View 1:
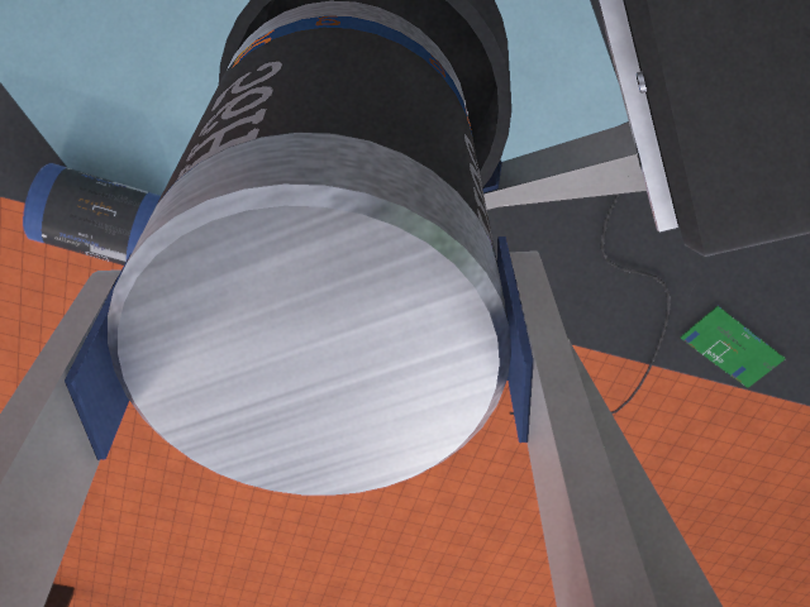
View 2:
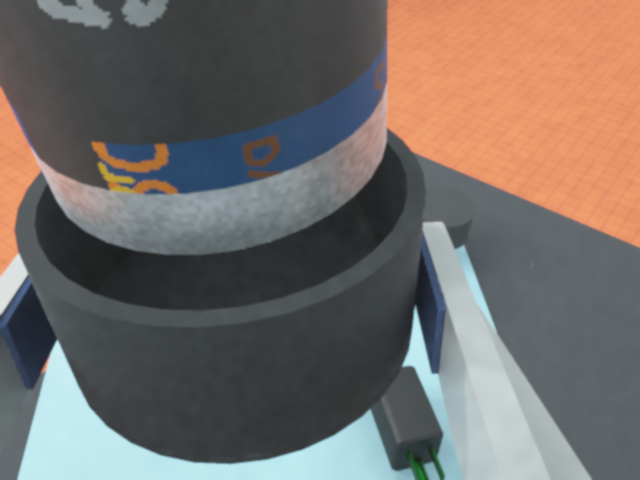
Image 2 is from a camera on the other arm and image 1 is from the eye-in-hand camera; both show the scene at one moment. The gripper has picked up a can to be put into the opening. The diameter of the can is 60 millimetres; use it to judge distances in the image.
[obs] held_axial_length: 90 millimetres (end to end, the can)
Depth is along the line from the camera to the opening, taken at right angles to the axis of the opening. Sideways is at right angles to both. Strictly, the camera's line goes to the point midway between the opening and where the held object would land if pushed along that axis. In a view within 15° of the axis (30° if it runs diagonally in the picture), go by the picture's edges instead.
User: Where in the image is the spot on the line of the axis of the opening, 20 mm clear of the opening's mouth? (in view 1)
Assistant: (351, 145)
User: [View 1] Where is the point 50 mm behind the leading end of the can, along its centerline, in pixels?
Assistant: (329, 232)
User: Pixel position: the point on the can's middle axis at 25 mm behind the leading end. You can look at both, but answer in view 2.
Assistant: (193, 13)
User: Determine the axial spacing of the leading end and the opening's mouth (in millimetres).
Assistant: 4.4 mm
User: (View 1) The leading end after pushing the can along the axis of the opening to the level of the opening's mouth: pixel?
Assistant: (346, 119)
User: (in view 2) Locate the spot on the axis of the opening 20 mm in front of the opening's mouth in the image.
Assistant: (209, 76)
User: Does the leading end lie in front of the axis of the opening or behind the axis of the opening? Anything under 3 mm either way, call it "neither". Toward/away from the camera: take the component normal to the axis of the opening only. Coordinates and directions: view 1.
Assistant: behind
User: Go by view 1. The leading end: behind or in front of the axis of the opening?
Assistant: behind
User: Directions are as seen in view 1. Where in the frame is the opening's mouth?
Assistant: (363, 111)
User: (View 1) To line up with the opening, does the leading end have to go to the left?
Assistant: no
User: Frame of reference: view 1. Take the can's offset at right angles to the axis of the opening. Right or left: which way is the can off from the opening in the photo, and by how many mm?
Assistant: Left, 3.3 mm
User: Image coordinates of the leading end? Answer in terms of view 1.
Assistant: (343, 126)
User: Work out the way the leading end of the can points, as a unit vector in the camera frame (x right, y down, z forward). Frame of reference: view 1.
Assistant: [-0.01, -0.59, 0.81]
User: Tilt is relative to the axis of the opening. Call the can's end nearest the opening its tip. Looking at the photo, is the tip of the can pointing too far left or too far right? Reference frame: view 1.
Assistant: It's pointing too far left.
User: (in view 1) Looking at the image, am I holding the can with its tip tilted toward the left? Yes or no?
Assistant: Yes
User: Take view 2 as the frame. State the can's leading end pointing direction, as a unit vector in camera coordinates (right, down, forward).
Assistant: [0.07, 0.72, 0.69]
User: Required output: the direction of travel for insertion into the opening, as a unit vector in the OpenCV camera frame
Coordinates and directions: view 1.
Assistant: [0.09, -0.58, 0.81]
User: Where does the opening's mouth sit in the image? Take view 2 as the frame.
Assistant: (225, 180)
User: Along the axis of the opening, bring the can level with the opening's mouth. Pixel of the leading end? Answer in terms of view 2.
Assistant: (226, 166)
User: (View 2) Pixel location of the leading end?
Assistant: (223, 146)
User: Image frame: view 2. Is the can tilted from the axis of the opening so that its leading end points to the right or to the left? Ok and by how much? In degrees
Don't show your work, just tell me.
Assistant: right, 3°
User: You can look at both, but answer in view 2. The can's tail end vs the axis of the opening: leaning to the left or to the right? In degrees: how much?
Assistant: left, 3°
